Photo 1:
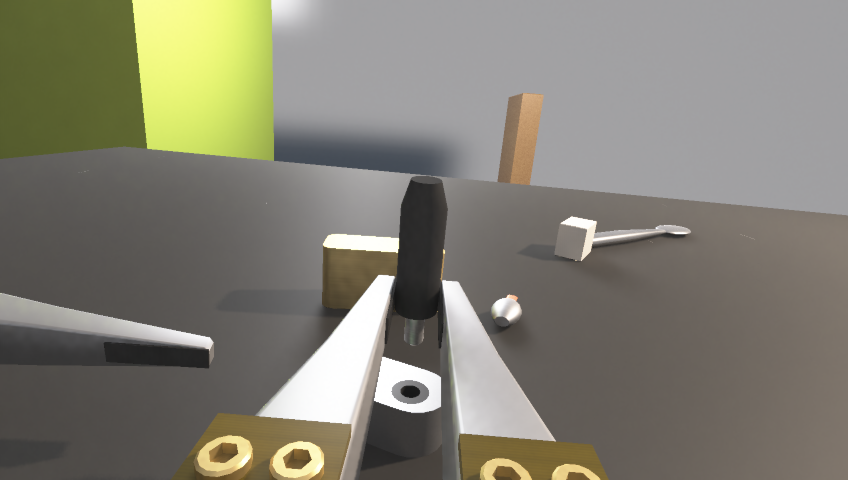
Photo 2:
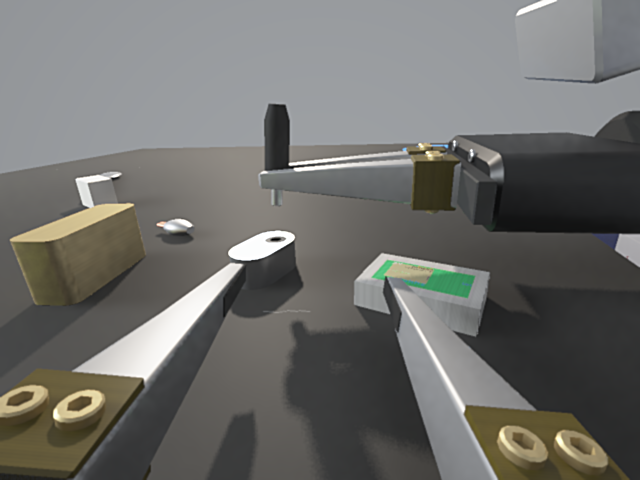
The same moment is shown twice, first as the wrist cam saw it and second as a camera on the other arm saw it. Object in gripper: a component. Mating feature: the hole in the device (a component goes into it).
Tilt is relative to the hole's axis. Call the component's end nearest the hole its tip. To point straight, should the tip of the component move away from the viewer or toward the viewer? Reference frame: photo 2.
toward
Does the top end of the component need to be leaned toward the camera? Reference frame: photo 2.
No
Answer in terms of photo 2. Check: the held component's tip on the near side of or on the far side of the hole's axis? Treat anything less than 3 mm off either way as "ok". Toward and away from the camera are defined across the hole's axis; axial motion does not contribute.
ok
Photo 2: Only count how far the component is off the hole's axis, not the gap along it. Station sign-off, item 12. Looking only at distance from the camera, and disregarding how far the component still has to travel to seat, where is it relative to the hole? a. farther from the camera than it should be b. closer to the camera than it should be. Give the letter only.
b
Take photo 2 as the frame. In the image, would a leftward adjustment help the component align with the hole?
Yes
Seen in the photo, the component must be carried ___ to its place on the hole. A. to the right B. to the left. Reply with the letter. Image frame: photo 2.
B
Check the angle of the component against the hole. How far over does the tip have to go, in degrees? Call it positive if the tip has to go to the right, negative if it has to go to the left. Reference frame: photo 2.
+5.0°
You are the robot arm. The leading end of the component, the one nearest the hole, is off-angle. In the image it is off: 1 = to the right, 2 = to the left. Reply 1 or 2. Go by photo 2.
2
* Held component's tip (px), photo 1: (413, 341)
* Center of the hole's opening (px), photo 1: (410, 391)
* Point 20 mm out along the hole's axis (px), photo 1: (415, 333)
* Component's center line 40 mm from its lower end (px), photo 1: (424, 208)
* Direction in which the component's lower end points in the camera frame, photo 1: [-0.08, 0.92, 0.38]
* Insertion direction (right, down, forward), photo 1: [-0.08, 0.95, 0.29]
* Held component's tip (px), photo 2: (276, 205)
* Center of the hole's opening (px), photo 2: (275, 239)
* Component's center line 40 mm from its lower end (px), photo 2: (277, 121)
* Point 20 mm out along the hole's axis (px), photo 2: (272, 202)
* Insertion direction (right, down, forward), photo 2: [0.04, 0.93, 0.36]
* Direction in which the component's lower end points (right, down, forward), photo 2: [-0.05, 0.92, 0.38]
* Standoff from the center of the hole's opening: 19 mm
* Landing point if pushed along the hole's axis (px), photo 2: (280, 239)
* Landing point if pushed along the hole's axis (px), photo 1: (408, 396)
